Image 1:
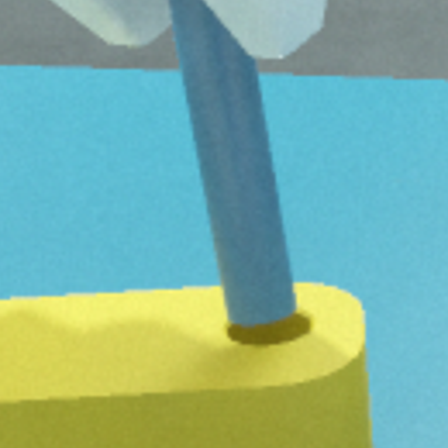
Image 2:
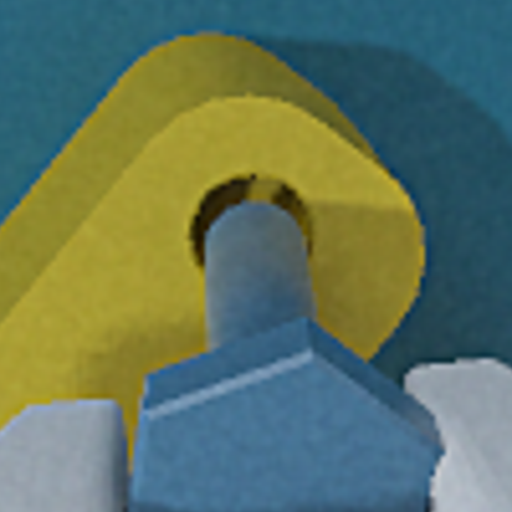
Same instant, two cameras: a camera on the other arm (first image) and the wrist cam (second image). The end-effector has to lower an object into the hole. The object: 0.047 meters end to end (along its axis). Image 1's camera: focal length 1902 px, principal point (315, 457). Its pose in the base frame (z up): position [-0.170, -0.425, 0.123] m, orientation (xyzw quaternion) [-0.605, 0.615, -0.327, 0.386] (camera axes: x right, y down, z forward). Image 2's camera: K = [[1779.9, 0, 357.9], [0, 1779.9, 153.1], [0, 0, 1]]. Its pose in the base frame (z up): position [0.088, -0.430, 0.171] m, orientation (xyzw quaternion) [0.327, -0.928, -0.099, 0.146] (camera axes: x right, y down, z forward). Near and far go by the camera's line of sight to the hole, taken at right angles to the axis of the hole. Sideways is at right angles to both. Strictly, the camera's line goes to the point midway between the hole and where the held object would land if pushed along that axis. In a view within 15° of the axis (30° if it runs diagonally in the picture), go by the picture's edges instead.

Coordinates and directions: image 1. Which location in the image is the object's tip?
(262, 311)
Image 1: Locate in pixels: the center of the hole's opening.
(269, 325)
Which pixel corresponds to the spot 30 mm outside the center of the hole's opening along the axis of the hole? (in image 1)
(245, 86)
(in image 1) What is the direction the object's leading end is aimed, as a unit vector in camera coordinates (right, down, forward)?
[0.16, 0.90, 0.41]
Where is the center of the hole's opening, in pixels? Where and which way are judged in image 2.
(252, 233)
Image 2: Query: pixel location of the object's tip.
(254, 249)
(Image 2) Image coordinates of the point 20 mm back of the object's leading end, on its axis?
(263, 339)
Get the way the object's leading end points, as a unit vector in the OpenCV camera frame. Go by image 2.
[-0.09, -0.29, 0.95]
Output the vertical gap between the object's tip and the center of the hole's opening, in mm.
2.0
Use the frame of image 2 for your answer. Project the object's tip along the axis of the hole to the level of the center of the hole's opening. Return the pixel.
(251, 241)
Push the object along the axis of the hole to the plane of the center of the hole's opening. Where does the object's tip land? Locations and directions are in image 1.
(263, 326)
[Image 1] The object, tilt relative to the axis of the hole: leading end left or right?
Right
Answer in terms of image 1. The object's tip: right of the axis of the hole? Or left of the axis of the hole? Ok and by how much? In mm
0.7 mm left
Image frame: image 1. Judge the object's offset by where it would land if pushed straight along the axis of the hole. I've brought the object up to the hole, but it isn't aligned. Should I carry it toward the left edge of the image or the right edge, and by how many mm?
The right edge, 0.7 mm
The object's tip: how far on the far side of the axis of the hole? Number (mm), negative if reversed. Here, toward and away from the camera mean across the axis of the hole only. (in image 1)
-0.3
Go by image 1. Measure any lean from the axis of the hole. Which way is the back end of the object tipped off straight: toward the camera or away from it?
The back end is tipped away from the camera.
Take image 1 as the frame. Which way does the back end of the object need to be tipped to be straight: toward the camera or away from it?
The back end needs to be tipped toward the camera.
